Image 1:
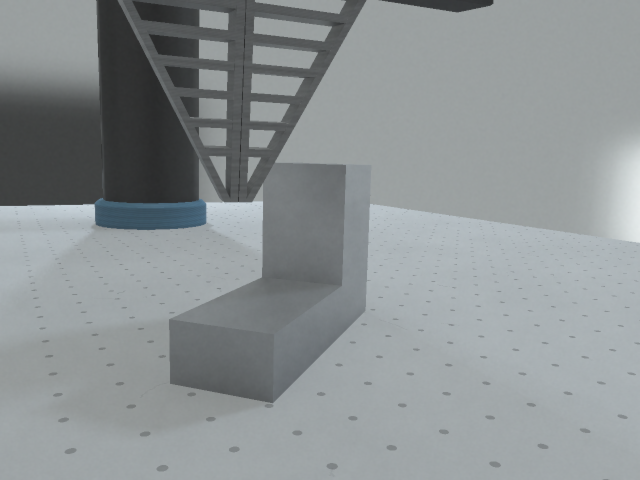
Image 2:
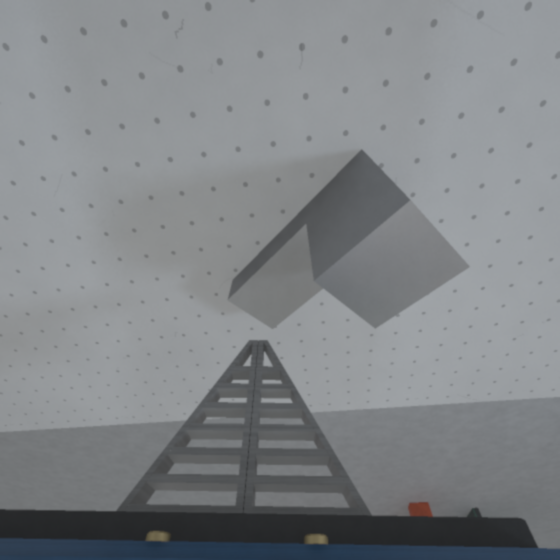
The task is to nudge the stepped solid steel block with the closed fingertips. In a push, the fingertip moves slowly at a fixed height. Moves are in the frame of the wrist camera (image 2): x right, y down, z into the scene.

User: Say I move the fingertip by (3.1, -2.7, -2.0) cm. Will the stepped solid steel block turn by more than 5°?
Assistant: No

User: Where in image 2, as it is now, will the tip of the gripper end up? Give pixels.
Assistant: (348, 274)

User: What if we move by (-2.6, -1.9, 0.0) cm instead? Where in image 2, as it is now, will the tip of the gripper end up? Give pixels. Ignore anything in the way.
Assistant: (193, 296)

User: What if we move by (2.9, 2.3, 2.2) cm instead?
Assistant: (324, 382)

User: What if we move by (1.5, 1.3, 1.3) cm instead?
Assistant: (296, 368)

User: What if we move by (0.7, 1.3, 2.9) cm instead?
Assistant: (277, 358)
